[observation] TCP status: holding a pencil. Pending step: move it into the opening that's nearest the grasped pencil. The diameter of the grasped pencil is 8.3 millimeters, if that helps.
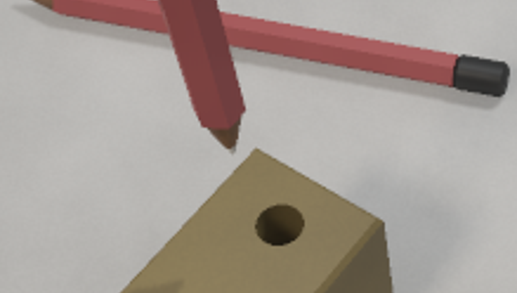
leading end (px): (232, 152)
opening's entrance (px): (279, 224)
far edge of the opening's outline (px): (274, 205)
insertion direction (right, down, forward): [0.00, 0.54, 0.84]
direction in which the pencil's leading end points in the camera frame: [0.00, 0.54, 0.84]
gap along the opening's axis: 23.9 mm
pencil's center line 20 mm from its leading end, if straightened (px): (209, 73)
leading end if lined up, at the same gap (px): (258, 146)
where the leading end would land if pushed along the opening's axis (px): (256, 230)
